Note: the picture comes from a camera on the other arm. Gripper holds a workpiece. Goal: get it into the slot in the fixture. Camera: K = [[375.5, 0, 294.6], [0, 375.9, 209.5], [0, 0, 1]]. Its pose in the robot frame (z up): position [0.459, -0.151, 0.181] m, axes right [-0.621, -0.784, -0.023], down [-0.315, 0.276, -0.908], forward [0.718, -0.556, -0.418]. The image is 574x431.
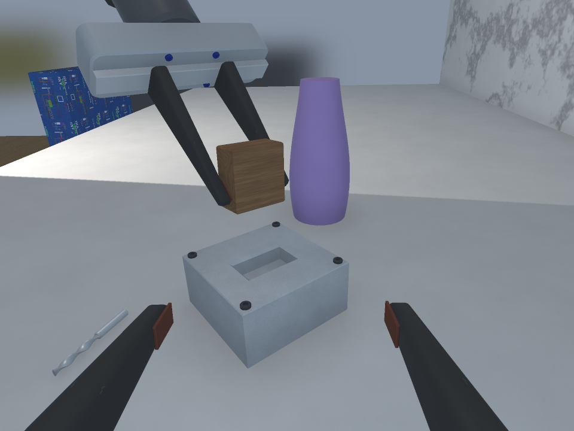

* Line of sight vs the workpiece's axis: 70°
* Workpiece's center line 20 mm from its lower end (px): (251, 174)

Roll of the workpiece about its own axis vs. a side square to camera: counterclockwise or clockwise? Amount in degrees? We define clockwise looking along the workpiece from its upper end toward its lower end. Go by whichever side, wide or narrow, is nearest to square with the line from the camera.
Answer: 33° counterclockwise

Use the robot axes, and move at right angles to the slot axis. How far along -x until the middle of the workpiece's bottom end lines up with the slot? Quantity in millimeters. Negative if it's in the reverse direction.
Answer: 3

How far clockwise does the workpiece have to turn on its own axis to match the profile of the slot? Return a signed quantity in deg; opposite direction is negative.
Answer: 1
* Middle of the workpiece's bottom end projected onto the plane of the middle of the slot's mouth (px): (257, 260)

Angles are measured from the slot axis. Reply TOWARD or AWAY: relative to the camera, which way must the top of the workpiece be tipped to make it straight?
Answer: TOWARD

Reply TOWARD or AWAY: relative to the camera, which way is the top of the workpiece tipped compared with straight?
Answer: AWAY

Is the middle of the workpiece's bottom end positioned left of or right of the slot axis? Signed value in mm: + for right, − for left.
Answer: -5

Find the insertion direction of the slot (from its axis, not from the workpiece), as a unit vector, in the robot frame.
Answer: [0.00, 0.00, -1.00]

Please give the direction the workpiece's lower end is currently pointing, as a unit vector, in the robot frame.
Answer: [-0.05, 0.05, -1.00]
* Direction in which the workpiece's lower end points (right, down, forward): [0.01, 0.93, 0.36]
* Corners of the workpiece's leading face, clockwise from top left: (223, 207), (267, 195), (282, 201), (237, 214)

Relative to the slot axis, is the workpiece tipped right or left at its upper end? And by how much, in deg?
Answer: 1° right
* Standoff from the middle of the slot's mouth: 43 mm
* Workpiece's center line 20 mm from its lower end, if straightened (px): (251, 175)

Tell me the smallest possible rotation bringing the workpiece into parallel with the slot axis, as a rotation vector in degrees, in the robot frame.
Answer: [-3, -3, 0]
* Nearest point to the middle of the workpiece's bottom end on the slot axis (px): (261, 203)
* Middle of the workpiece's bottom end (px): (253, 204)
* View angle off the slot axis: 58°
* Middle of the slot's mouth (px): (265, 260)
